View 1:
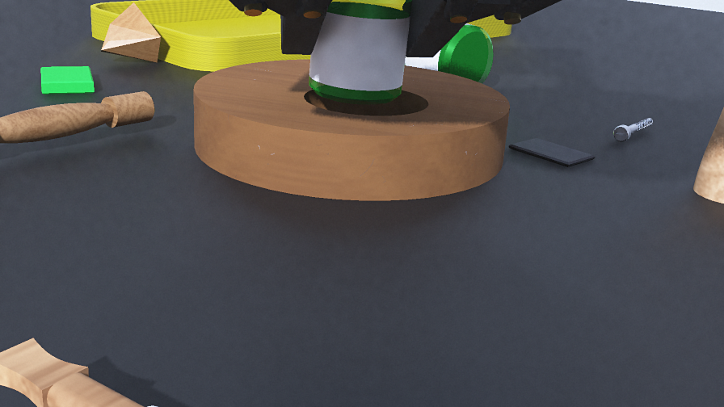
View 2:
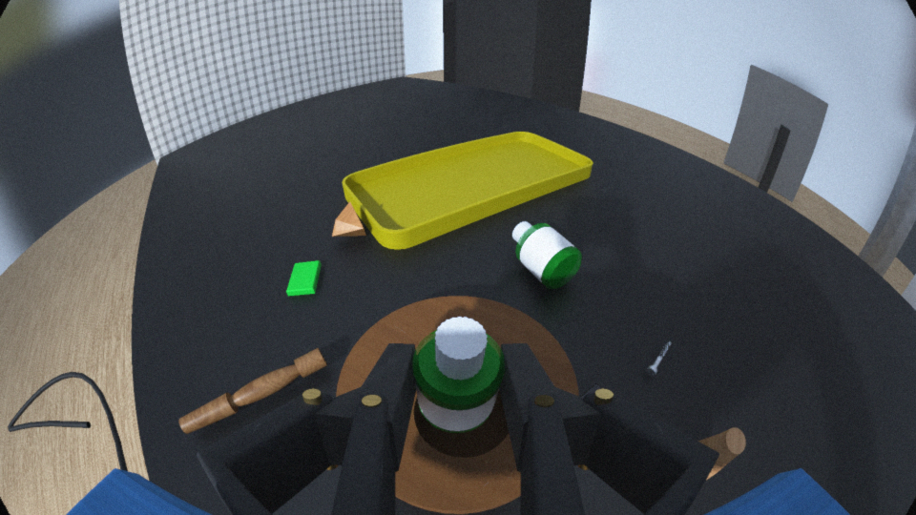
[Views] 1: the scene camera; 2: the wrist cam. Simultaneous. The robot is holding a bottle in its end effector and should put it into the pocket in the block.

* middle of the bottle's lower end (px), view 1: [354, 93]
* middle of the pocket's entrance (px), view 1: [366, 99]
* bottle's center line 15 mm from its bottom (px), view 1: [359, 45]
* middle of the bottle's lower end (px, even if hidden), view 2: [456, 400]
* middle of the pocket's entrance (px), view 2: [463, 410]
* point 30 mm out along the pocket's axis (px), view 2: [465, 373]
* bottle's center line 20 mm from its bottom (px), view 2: [457, 377]
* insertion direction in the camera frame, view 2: [0.00, 0.76, 0.65]
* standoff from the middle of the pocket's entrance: 0.1 cm
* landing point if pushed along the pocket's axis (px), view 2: [456, 400]
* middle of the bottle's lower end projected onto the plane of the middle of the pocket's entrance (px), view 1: [354, 95]
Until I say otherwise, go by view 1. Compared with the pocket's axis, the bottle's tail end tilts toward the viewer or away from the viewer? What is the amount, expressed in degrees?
1 deg toward
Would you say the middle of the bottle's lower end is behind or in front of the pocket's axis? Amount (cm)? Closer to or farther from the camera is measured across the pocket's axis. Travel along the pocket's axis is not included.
0.4 cm behind
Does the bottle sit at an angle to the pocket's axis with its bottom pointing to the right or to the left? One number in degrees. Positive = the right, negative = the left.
-2
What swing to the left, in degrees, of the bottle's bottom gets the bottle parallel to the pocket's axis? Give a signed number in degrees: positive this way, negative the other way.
-2
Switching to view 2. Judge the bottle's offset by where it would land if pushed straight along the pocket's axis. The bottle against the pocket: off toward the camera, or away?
away
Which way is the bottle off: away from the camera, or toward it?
away
